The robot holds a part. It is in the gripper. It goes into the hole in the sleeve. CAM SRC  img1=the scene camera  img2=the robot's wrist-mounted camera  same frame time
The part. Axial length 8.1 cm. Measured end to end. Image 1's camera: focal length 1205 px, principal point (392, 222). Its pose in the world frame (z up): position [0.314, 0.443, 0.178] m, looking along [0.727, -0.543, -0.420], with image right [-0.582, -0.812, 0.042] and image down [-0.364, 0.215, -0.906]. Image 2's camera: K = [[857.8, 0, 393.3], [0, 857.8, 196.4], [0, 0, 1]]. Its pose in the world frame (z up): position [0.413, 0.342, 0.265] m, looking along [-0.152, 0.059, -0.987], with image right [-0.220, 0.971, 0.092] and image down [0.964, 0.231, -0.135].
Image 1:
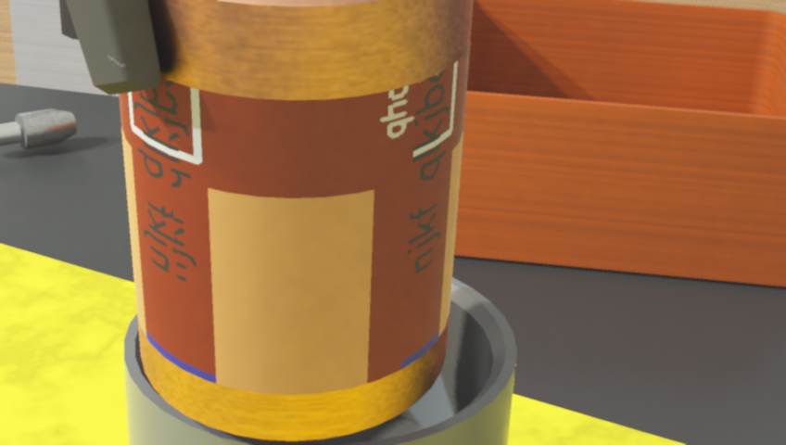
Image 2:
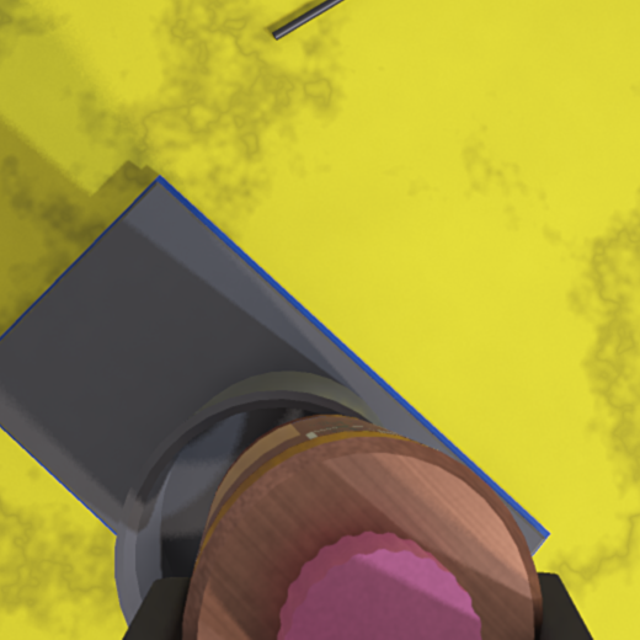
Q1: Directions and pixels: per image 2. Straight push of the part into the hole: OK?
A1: Not yet. Swing the part's back end 4° to the left and 4° toward the bottom of the picture, pivoting on its leading end. Move the part 10.3 mm to the left and 3.9 mm toward the bottom of the picture. Then guide it straight in.
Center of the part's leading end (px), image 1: (295, 350)
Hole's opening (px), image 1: (322, 336)
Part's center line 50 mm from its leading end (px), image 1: (294, 63)
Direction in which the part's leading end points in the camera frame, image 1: [-0.04, 0.86, 0.51]
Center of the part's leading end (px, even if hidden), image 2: (324, 533)
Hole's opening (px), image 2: (275, 550)
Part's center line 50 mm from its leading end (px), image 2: (353, 592)
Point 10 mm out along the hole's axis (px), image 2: (272, 563)
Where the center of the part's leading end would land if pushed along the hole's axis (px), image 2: (324, 529)
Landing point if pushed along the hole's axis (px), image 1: (294, 367)
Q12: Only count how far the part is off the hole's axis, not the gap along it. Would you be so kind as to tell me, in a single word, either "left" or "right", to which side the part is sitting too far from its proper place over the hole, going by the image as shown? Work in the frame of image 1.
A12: left
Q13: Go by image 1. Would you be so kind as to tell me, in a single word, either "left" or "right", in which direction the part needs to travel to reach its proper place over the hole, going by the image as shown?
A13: right
